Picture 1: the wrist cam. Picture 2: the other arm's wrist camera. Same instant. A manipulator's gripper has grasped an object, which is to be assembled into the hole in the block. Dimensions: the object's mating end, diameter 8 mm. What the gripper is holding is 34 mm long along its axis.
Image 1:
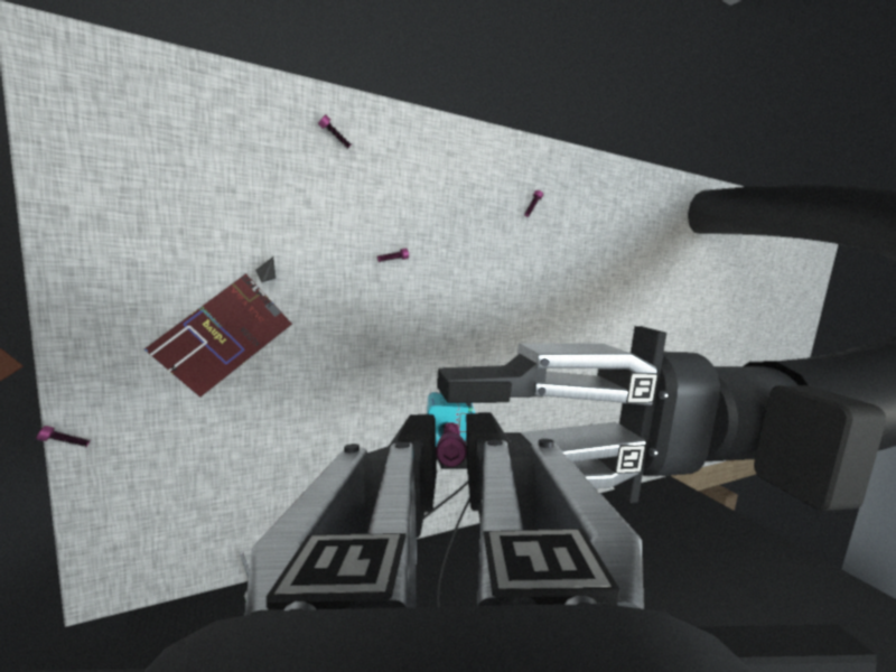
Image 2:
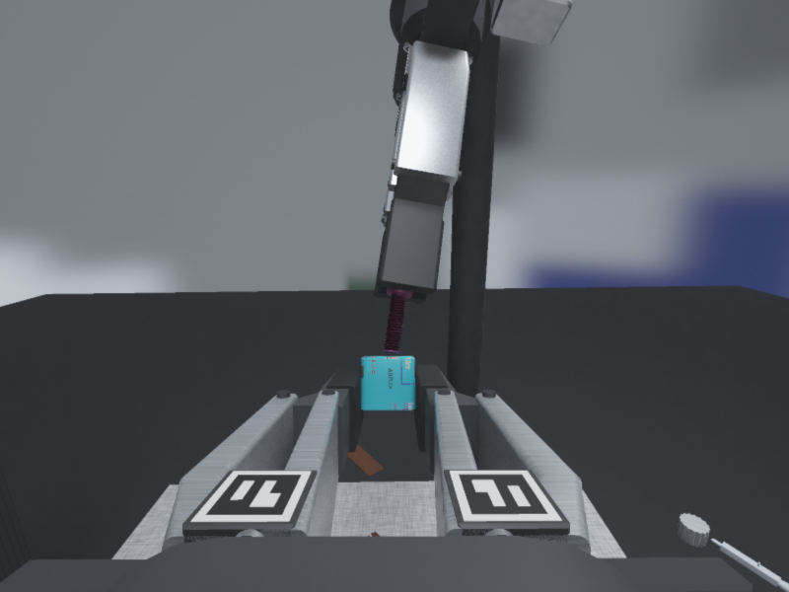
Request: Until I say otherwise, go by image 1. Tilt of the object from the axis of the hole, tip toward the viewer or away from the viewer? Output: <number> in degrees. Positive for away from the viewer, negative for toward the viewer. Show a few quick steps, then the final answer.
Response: If it were straight, the object would be seen about 23° from end-on
It's seen about 15° from end-on
Its tail end leans 23 - 15 = 8° toward the viewer, so its tip points away from the viewer
So: 8

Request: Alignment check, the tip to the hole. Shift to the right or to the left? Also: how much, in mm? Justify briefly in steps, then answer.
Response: Tip at (451, 429), hole at (446, 432)
Gap along the axis ≈ 2.0 mm
Pushed straight in, it lands at (451, 428)
Its miss has a component of 6.0 px to the right
Scale that way ≈ 2.06 px/mm
Offset = 6.0 / 2.06 = 2.9 mm
So: left, 2.9 mm

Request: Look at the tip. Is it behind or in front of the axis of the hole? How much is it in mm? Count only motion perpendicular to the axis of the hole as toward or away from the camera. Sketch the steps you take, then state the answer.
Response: Image 1: tip at (451, 429), hole at (446, 432)
Image 2: tip at (391, 352), hole at (385, 356)
Let g be the gap along the axis, d the offset away from image 1's camera, and s the offset to the right in image 1
s ≈ 2.9 mm
In image 1 it looks -1.1 mm out along the axis: 0.4 g + 0.92 d - 0.02 s = -1.1
In image 2 it looks 2.0 mm out along the axis: 1.0 g - 0.02 s = 2.0
Solving: g = 2.1 mm, d = -2.0 mm
So: in front, 2.0 mm

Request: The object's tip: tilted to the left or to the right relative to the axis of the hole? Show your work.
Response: Tip at (451, 429)
30 mm back along its center line: (451, 449)
If it were straight, that would be at (456, 459)
The difference has a component of 3.6 px to the left
At about 2.44 px/mm, that's 3.6 / 2.44 = 1.5 mm
Its tail end leans asin(1.5 / 30) = 3° that way, so its tip points to the right
So: right
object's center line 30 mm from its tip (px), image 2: (399, 289)
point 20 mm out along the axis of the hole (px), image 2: (385, 314)
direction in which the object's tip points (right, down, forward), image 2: [-0.14, 0.97, -0.22]
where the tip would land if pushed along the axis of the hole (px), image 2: (391, 356)

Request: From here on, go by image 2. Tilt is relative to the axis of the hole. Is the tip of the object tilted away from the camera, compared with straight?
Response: No
